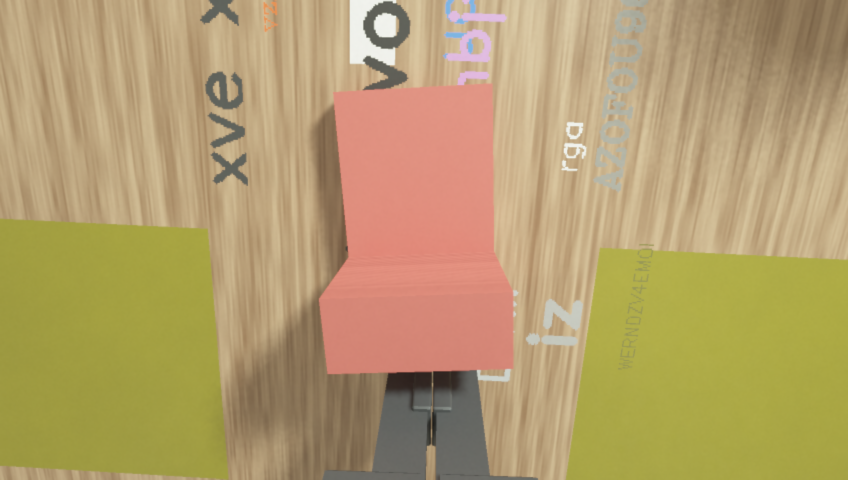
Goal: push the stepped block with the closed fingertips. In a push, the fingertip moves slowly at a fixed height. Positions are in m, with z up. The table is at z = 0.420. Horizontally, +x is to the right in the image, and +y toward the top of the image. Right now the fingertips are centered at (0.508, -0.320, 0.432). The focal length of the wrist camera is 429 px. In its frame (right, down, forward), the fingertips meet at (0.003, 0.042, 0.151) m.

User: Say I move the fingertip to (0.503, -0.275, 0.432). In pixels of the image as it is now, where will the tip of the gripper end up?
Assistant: (418, 237)

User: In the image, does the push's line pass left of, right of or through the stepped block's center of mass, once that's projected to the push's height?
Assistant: Through it

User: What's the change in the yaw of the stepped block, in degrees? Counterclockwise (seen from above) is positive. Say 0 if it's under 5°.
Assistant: 0
